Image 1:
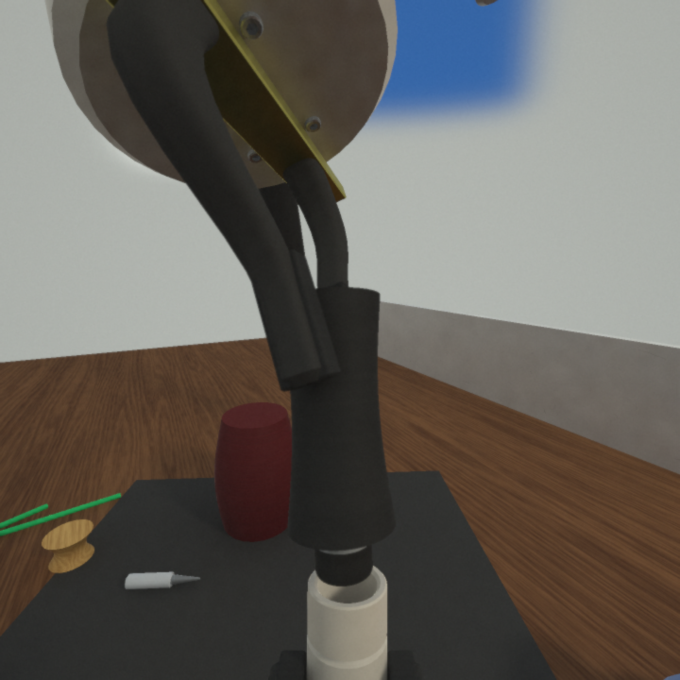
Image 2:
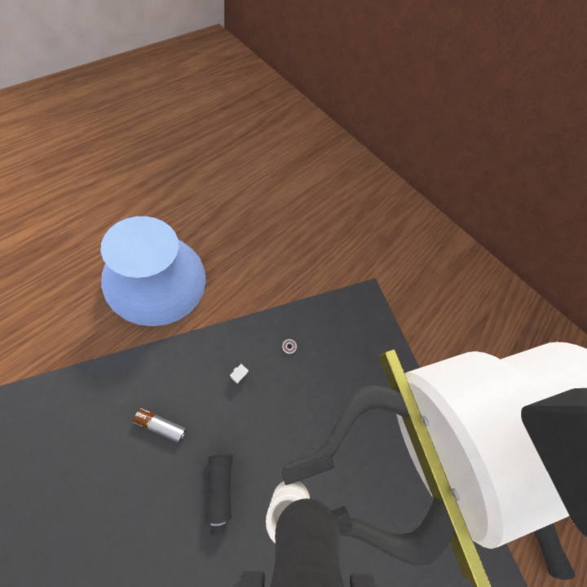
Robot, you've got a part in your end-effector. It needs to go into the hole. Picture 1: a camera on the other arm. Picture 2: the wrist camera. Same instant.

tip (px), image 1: [344, 569]
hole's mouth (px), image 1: [347, 580]
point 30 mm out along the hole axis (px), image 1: [348, 457]
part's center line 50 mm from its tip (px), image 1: [331, 348]
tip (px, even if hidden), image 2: [307, 523]
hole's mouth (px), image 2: [288, 521]
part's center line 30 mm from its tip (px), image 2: [307, 567]
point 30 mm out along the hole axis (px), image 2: [284, 554]
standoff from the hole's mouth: 0.7 cm
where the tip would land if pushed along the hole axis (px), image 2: [307, 516]
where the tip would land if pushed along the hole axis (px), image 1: [344, 603]
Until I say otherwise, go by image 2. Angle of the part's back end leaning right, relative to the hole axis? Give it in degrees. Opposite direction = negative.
0
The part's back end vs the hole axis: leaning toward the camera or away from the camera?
away
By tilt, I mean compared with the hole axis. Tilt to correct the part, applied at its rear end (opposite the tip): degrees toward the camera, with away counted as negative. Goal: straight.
4°
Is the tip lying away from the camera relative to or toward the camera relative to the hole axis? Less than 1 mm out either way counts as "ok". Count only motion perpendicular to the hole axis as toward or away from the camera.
toward
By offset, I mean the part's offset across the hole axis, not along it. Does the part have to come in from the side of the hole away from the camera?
No
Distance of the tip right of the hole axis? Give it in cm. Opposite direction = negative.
0.8
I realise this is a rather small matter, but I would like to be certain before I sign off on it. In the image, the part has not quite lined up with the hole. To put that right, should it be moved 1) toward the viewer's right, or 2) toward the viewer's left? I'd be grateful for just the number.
2
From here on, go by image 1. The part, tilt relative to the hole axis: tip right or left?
right
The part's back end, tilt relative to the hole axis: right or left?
left
